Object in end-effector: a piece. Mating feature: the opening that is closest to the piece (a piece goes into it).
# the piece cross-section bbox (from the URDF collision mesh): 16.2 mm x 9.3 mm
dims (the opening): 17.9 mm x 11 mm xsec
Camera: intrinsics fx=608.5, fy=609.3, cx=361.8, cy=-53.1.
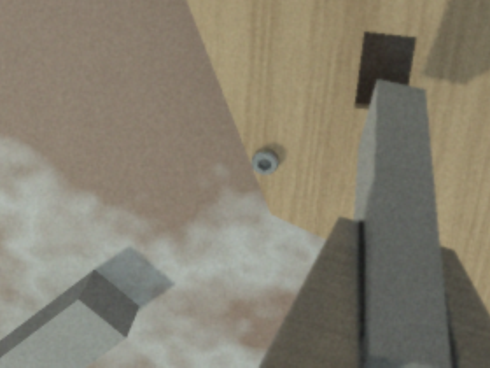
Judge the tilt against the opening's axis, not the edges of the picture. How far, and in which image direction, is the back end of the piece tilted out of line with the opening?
2.2° to the left

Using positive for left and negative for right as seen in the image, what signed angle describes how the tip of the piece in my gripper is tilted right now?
-2.2°
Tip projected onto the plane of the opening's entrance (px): (389, 87)
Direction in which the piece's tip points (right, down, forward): [0.04, -0.38, 0.92]

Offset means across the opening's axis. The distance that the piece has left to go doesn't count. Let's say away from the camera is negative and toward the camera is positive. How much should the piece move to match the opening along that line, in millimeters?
+3 mm

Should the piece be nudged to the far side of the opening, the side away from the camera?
No

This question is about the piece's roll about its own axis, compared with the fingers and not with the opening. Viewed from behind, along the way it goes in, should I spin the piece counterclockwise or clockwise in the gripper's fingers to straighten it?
clockwise
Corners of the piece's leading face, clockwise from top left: (377, 79), (425, 89), (404, 155), (358, 146)

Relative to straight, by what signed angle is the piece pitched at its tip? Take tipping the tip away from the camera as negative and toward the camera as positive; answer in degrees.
+5.1°

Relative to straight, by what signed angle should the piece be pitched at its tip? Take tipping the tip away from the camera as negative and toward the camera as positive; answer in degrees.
-5.1°
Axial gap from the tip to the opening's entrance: 11 mm
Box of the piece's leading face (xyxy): [358, 79, 425, 155]

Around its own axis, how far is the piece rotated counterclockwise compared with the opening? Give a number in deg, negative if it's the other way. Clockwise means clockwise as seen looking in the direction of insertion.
-5.9

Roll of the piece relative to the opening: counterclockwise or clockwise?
Clockwise
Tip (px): (391, 118)

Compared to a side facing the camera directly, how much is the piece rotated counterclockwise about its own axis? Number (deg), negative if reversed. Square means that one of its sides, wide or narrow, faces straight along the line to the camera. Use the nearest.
-13.9
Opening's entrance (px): (385, 73)
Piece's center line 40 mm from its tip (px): (392, 315)
